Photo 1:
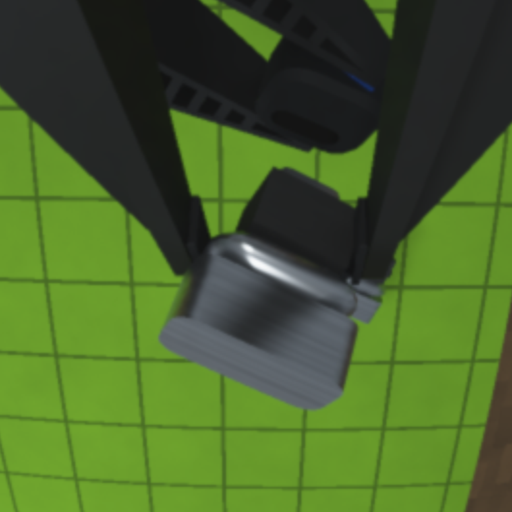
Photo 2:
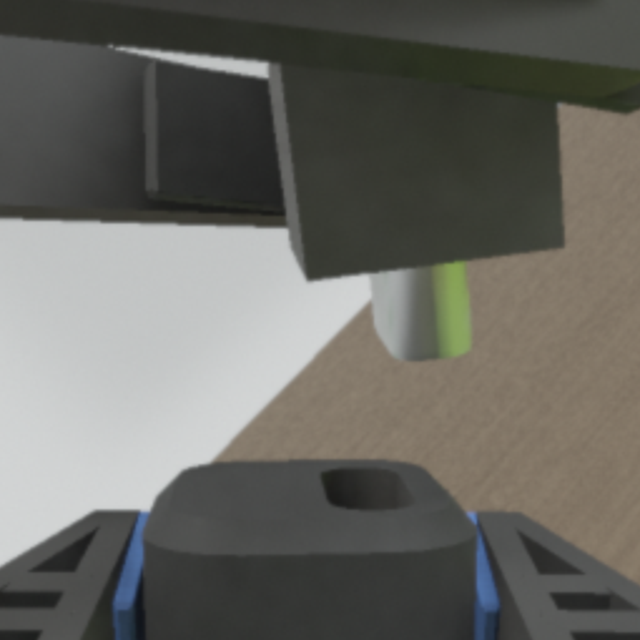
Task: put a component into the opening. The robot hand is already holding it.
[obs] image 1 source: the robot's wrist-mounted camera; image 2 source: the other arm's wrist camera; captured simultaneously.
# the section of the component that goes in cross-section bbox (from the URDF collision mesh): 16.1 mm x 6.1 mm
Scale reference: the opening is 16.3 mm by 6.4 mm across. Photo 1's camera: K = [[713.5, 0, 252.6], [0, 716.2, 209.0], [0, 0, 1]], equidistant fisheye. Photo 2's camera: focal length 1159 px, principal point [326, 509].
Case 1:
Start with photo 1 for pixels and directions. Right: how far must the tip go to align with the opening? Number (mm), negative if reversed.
-3.6
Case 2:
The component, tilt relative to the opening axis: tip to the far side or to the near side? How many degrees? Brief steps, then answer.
If it were straight, the component would be seen about 59° from end-on
It's seen about 50° from end-on
Its rear end leans 59 - 50 = 9° to the near side, so its tip points to the far side
Final answer: far side, 9°
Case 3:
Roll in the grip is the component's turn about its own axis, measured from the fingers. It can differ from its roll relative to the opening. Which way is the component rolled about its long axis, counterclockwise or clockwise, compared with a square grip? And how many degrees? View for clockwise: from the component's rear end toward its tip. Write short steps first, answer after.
Across its tip, its midline runs from [278, 170] to [338, 200]
Square in the fingers, that would run from [275, 179] to [341, 192]
So it's rolled about 25° clockwise
Final answer: clockwise, 25°
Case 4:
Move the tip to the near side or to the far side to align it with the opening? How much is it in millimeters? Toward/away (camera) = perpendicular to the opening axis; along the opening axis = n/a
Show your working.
Photo 1: tip at [308, 185], opening at [305, 127]
Photo 2: tip at [421, 339], opening at [365, 487]
Let g be the gap along the axis, d the offset away from photo 1's camera, and s the offset to the right in photo 1
s ≈ 3.6 mm
In photo 1 it looks 12.3 mm out along the axis: 0.81 g + 0.59 d - 0.01 s = 12.3
In photo 2 it looks 4.4 mm across the axis (right is positive): 0.92 d - 0.38 s = 4.4
Solving: g = 10.7 mm, d = 6.3 mm
Final answer: near side, 6.3 mm
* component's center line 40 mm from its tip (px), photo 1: [258, 340]
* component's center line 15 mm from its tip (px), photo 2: [402, 141]
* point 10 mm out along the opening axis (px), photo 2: [365, 355]
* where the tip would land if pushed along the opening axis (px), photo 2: [419, 473]
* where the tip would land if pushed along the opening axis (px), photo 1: [317, 147]
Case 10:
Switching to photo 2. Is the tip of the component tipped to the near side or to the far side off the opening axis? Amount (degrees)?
far side, 7°
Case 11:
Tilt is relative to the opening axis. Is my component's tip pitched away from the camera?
Yes.
